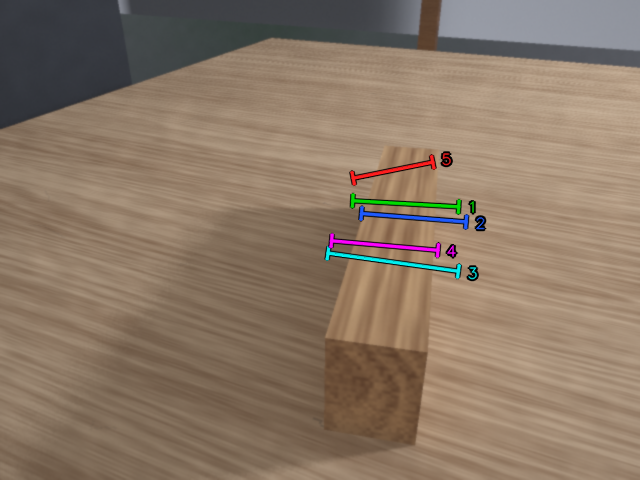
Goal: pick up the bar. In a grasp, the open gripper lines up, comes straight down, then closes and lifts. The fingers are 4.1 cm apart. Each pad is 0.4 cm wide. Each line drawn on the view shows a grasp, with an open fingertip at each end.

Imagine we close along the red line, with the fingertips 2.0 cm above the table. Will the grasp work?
No

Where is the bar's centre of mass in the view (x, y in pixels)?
(395, 254)
